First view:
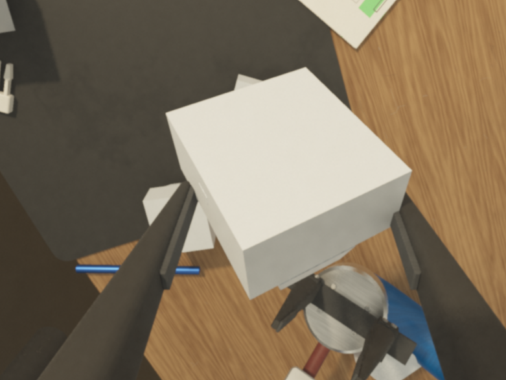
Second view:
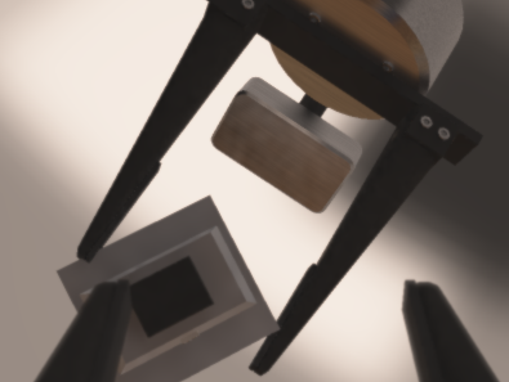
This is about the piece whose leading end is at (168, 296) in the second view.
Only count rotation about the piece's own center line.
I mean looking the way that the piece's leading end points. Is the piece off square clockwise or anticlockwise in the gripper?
anticlockwise

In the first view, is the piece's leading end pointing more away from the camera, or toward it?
away
